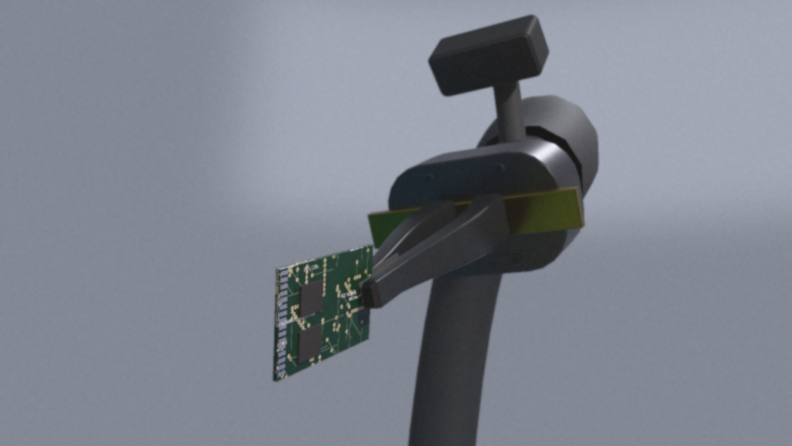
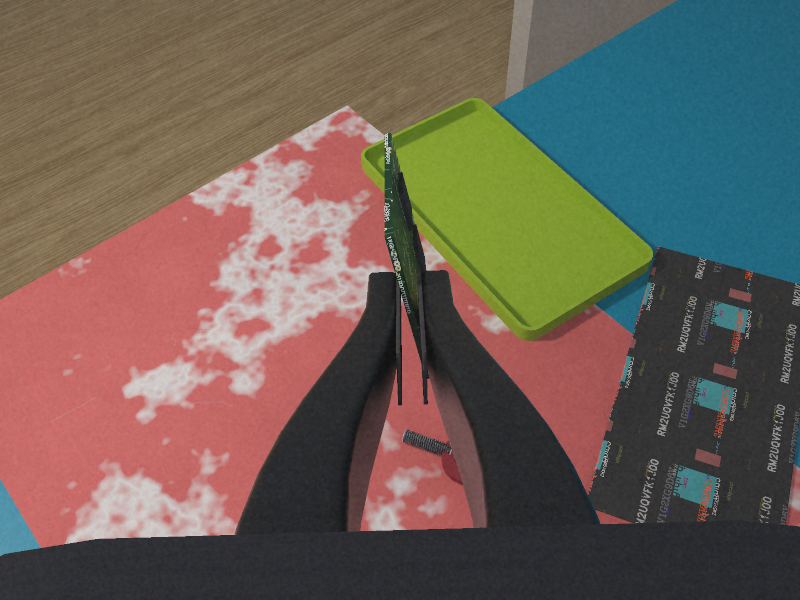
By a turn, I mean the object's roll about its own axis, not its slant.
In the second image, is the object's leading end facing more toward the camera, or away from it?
away
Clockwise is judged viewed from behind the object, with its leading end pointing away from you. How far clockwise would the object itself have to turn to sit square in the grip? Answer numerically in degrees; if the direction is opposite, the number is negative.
+12
